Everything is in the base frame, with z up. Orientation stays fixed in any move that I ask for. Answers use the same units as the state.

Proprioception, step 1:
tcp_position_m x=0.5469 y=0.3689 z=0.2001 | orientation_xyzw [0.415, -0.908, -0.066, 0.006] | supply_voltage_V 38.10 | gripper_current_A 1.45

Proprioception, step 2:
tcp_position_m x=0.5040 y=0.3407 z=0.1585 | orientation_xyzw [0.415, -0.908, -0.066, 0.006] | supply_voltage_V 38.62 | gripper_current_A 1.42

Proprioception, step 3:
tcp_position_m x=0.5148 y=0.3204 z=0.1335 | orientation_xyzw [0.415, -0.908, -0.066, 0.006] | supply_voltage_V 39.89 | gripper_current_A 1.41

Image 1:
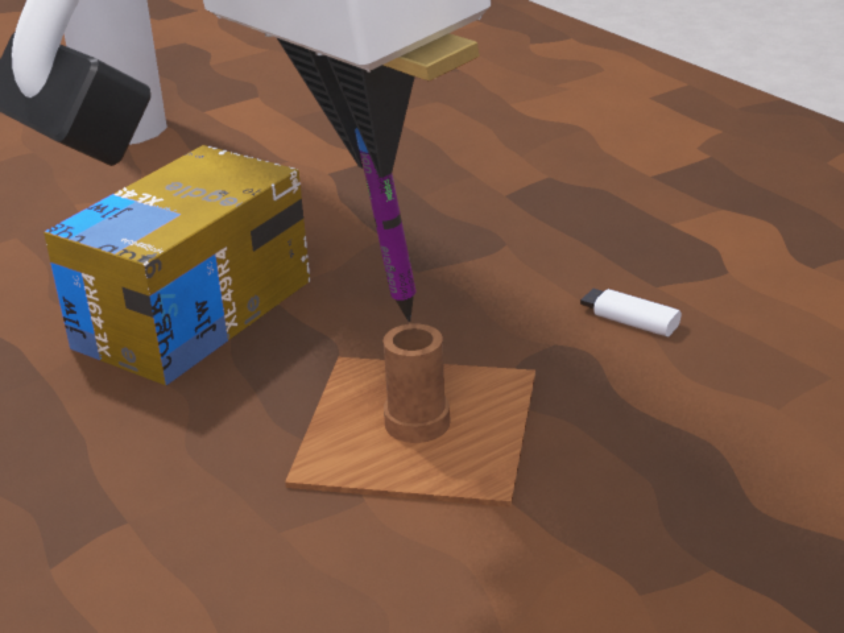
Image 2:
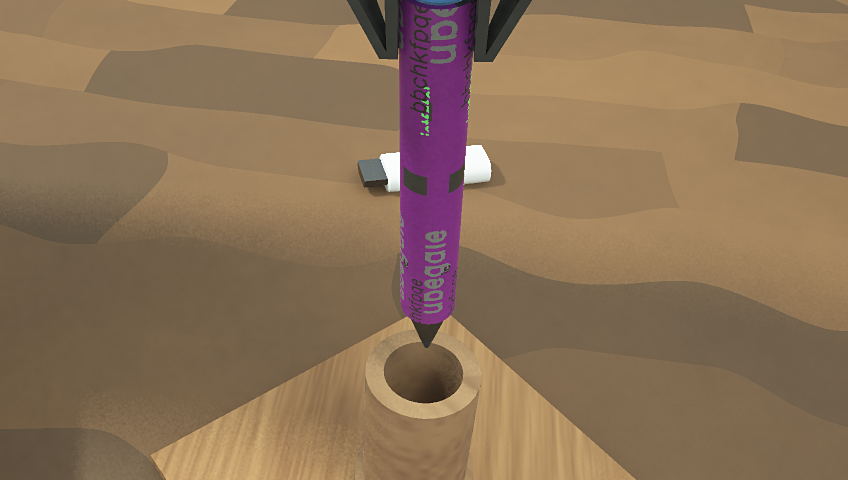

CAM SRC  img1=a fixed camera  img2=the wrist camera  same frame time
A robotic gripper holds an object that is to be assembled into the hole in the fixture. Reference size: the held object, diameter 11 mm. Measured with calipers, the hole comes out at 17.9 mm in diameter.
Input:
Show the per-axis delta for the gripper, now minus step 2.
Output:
x=0.0108 y=-0.0203 z=-0.0250

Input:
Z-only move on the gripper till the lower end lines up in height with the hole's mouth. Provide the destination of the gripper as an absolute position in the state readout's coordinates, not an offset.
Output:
x=0.5148 y=0.3204 z=0.1234
